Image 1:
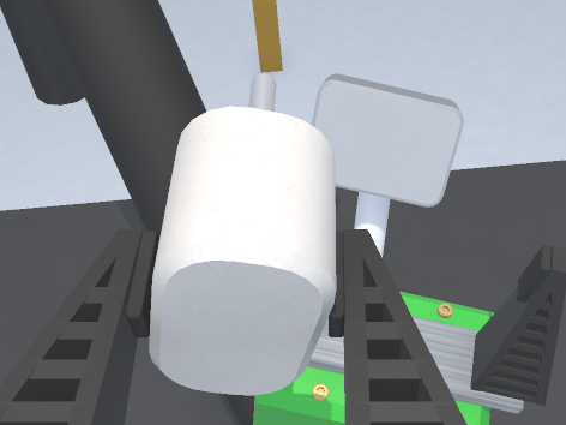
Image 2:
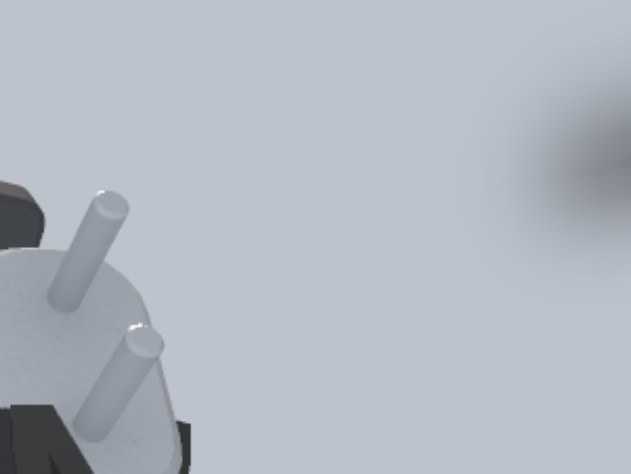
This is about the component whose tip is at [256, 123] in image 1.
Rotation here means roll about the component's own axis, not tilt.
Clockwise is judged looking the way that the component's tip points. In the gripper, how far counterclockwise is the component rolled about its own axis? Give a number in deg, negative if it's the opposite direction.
-13
